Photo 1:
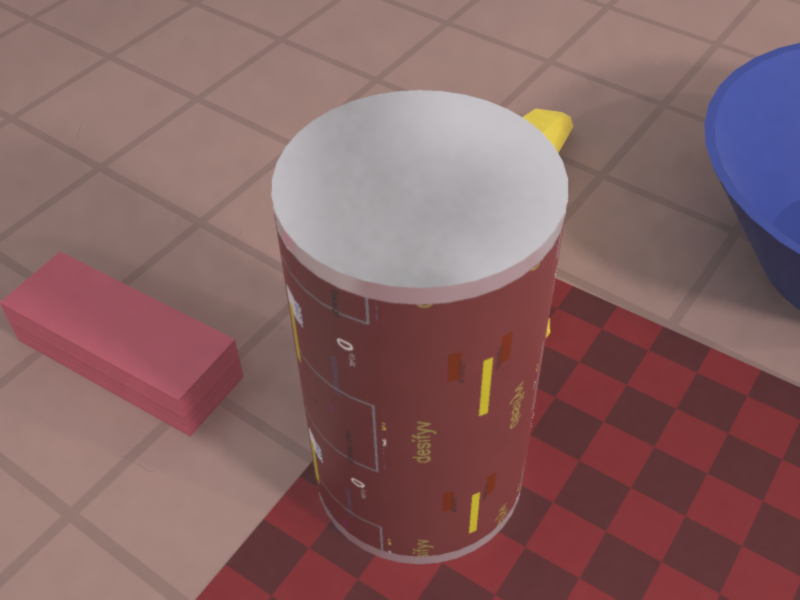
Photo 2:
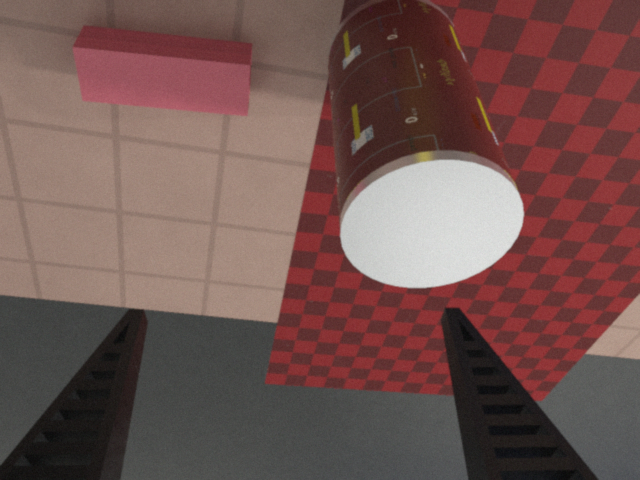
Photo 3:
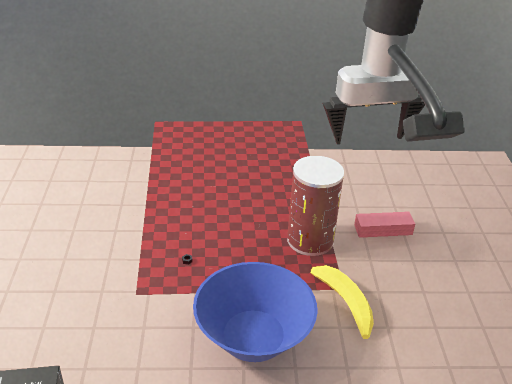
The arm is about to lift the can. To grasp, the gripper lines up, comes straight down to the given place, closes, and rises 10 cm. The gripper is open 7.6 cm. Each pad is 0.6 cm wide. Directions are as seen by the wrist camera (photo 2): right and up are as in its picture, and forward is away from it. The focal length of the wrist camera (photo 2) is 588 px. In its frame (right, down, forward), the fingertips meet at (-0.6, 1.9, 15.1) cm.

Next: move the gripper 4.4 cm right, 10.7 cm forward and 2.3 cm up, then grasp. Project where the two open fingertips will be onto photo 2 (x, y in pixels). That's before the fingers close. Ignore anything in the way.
(319, 230) and (491, 230)

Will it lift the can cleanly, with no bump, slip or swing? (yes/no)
no

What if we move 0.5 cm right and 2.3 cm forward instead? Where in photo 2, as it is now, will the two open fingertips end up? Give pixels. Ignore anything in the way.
(185, 305) and (442, 304)

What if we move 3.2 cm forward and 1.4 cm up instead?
(178, 256) and (422, 256)
